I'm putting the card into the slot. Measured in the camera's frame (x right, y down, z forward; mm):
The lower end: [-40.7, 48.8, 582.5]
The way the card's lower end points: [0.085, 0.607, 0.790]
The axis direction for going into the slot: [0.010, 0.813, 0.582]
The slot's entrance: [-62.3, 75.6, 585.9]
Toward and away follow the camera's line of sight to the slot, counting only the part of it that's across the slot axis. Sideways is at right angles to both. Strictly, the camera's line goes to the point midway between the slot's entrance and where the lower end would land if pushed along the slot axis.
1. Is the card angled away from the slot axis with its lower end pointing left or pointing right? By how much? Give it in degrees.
6° right

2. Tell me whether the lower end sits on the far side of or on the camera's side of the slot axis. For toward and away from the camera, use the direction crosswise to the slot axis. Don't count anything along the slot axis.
Far side

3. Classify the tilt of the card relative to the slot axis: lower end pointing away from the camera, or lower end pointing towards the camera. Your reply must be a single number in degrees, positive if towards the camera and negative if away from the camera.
-16

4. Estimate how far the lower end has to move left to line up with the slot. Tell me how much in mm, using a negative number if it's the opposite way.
23
